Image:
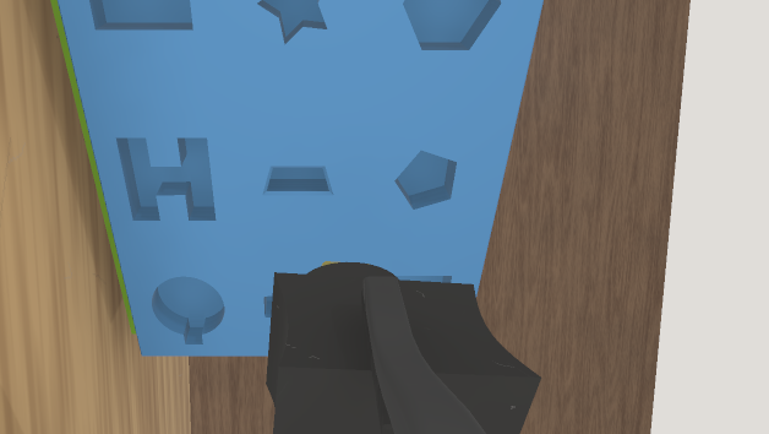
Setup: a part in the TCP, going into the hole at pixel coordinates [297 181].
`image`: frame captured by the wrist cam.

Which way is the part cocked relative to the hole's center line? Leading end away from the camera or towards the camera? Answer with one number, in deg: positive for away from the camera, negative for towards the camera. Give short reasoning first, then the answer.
If it were straight, the part would be seen about 32° from end-on
It's seen about 26° from end-on
Its tail end leans 32 - 26 = 6° towards the camera, so its leading end points away from the camera
So: 6
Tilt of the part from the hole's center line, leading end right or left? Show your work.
Leading end at (346, 271)
30 mm back along its center line: (364, 332)
If it were straight, that would be at (354, 345)
The difference has a component of 10.4 px right
At about 4.72 px/mm, that's 10.4 / 4.72 = 2.2 mm
Its tail end leans asin(2.2 / 30) = 4° that way, so its leading end points left
So: left
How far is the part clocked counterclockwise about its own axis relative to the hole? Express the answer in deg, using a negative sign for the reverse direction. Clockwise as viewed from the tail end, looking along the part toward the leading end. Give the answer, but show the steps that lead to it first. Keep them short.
Across its leading end, its midline runs from (319, 269) to (372, 273)
Matched to the hole, that would run from (318, 272) to (373, 270)
So it's rolled about 6° clockwise
So: -6
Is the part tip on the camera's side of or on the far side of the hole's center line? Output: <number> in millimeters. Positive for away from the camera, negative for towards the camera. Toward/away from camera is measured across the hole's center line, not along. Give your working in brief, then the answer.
Leading end at (346, 271), hole at (297, 181)
Gap along the axis ≈ 29.7 mm
Pushed straight in, it lands at (340, 218)
Its miss has a component of 39.9 px away from the camera
Scale that way ≈ 3.19 px/mm
Offset = 39.9 / 3.19 = 12.5 mm
So: 12.5
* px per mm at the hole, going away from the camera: 3.3
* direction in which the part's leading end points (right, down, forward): [-0.07, -0.52, 0.85]
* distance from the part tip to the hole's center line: 17.2 mm
